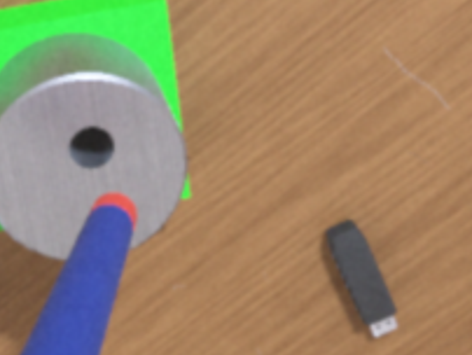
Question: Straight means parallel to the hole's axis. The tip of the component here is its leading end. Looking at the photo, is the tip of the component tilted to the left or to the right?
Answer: To the right.
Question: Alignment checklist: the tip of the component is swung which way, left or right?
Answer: right
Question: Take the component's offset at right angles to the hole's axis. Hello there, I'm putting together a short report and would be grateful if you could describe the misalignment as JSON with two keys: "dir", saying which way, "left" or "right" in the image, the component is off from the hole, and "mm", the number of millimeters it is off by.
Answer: {"dir": "right", "mm": 1}
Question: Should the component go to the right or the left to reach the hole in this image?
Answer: The left
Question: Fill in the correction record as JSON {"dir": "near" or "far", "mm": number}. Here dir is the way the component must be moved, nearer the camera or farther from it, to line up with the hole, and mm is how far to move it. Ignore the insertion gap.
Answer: {"dir": "near", "mm": 3}
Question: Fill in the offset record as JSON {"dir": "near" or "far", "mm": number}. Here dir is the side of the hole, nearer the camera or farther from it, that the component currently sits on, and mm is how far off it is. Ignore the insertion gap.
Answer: {"dir": "far", "mm": 3}
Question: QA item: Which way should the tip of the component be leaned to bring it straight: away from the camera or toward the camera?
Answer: The tip should be leaned 15° toward the camera.
